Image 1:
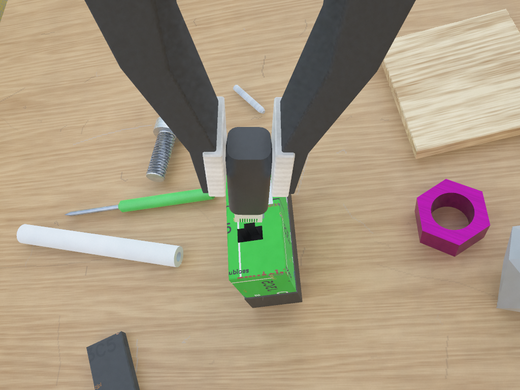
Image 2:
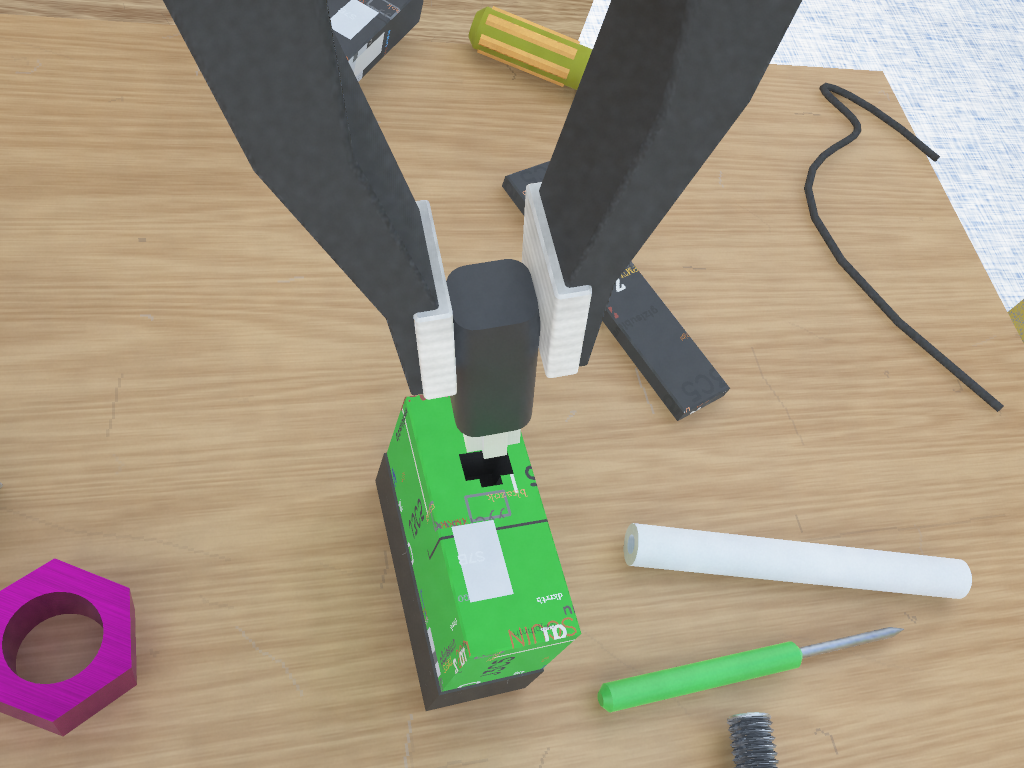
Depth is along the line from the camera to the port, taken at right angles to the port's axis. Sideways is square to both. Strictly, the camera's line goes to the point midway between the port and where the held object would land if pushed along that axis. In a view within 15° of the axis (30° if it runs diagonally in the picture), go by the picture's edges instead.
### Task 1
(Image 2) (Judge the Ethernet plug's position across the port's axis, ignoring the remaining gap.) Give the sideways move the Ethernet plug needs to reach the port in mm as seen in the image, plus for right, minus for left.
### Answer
+2.3 mm
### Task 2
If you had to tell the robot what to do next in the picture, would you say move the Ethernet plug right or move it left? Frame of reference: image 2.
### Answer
I'd say move it right.
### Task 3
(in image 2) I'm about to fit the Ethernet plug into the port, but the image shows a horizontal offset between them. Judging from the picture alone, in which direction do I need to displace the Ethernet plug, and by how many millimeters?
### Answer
Right, 2.3 mm.
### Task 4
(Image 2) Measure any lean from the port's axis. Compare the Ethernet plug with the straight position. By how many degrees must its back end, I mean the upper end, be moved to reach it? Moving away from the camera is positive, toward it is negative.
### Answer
+8°
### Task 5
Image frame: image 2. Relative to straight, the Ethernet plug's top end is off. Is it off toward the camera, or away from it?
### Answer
toward
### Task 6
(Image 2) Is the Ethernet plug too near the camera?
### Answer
Yes
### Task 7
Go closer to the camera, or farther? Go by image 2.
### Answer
Farther.
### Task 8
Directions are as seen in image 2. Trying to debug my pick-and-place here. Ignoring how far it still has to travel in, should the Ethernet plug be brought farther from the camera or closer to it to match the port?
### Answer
Farther
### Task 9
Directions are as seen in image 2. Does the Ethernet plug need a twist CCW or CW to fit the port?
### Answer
It needs a 3° twist CCW.
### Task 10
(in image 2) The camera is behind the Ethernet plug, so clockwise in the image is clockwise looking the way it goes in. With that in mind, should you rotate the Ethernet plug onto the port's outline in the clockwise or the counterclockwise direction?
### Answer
Rotate it in the counterclockwise direction.
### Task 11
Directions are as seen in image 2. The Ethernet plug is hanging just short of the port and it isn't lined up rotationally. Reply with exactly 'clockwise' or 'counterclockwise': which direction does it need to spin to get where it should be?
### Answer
counterclockwise
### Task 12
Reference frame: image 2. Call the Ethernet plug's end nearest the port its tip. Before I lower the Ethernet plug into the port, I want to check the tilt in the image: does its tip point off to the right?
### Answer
Yes
